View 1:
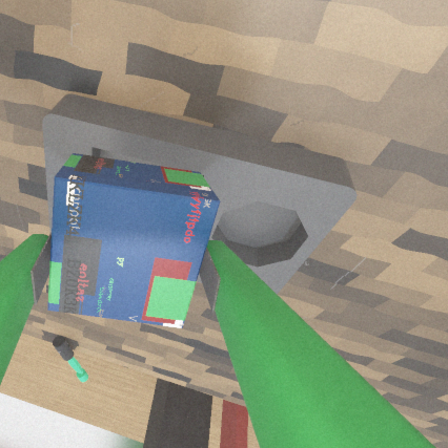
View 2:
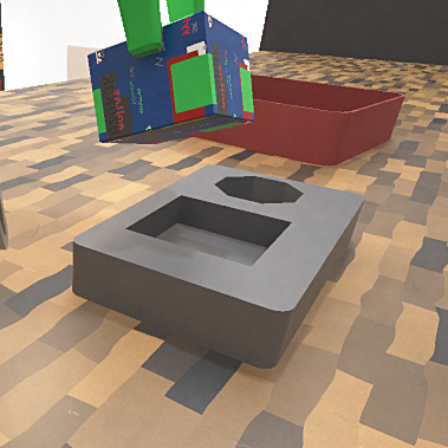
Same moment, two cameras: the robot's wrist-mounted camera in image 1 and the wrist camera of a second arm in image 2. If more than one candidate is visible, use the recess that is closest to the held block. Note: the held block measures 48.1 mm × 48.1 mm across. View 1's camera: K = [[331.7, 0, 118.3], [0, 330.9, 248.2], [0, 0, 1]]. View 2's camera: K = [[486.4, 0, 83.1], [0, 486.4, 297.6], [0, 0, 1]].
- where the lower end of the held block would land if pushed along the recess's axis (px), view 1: [146, 172]
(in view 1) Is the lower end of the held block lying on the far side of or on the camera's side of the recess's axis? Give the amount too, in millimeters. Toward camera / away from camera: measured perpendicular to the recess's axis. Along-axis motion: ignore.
camera's side, 21 mm
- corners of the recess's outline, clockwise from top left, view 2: [124, 228], [181, 195], [292, 222], [251, 266]
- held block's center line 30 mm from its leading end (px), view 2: [170, 55]
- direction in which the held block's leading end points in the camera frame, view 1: [0.04, -0.46, 0.89]
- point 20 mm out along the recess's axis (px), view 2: [219, 180]
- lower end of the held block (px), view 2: [179, 132]
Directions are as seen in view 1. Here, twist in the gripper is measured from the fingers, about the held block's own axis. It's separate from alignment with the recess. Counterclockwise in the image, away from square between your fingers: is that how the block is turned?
No
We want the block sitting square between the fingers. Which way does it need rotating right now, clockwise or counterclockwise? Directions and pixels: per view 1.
It needs rotating counterclockwise, by 7°.
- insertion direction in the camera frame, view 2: [-0.03, 0.85, 0.52]
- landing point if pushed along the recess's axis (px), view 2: [168, 213]
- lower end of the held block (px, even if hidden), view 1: [127, 220]
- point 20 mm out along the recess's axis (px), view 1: [128, 230]
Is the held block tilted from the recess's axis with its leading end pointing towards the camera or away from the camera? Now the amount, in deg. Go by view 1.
away, 22°
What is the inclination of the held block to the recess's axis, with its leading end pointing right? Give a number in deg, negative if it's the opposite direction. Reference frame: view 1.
-8
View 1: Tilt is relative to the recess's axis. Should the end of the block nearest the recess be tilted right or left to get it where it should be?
right
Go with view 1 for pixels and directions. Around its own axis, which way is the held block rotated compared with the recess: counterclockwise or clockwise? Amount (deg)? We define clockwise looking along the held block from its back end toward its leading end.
counterclockwise, 1°
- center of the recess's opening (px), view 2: [210, 225]
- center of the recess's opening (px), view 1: [138, 204]
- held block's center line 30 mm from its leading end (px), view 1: [125, 255]
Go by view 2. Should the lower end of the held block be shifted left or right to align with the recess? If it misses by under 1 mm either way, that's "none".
right
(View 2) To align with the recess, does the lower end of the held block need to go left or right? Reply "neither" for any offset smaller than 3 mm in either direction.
right
